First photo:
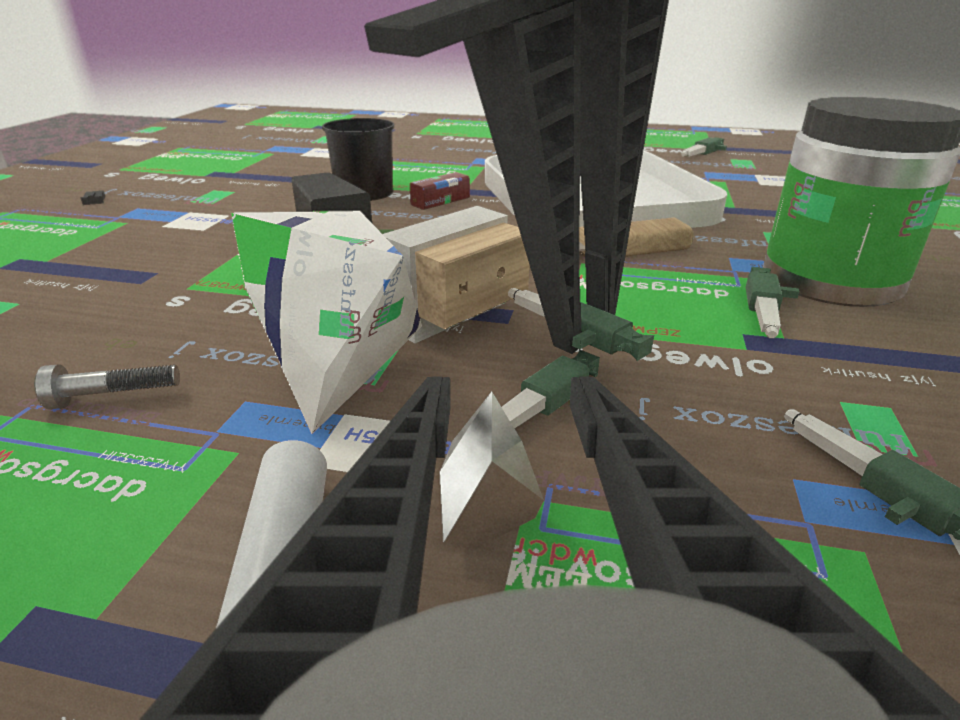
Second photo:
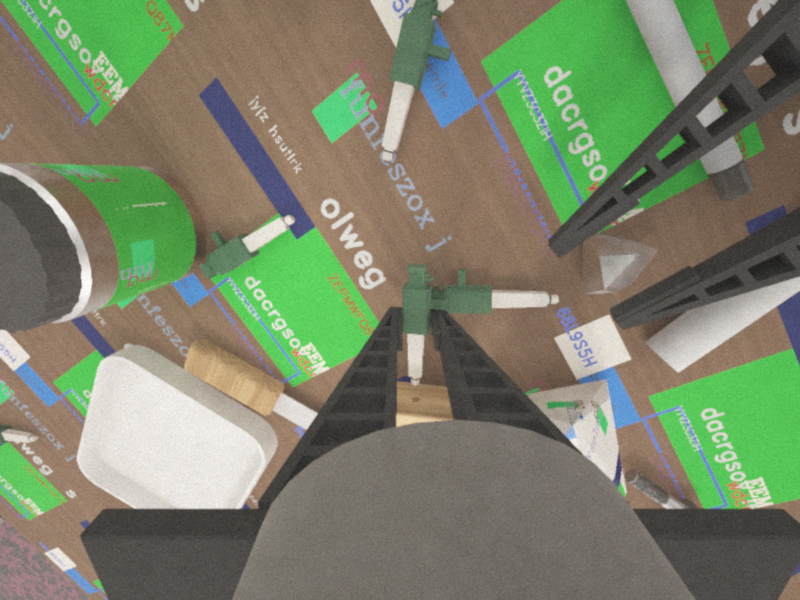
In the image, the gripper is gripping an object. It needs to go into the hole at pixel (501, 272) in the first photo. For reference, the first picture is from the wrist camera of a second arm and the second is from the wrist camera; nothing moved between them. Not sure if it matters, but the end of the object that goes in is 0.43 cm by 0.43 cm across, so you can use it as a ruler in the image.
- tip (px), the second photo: (415, 383)
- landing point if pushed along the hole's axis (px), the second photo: (415, 389)
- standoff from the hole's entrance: 3.9 mm
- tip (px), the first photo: (510, 292)
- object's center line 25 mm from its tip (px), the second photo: (416, 341)
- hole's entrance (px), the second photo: (416, 399)
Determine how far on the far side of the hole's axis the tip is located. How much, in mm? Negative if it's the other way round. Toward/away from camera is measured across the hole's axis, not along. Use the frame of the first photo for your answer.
+5.7
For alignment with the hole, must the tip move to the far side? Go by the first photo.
no
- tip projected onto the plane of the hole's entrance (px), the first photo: (503, 289)
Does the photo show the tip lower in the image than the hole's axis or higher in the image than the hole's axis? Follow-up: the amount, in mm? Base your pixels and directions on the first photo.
lower, 6.0 mm
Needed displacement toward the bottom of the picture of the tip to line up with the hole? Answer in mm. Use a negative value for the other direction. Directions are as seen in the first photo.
-6.0
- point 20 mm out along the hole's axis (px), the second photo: (417, 365)
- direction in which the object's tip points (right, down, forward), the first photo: [-0.71, -0.37, 0.60]
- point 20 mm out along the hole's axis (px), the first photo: (538, 287)
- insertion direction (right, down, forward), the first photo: [-0.71, -0.37, 0.60]
